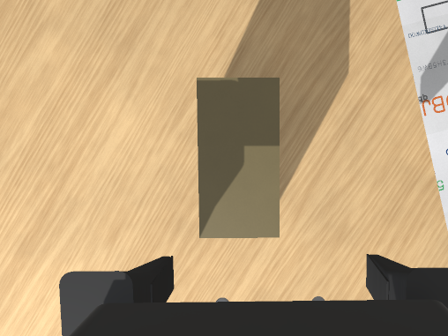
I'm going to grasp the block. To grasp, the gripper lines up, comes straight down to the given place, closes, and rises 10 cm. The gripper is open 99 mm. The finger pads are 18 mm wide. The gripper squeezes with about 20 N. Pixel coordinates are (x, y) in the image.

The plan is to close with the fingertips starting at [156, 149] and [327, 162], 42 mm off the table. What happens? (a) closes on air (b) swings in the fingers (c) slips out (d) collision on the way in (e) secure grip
e
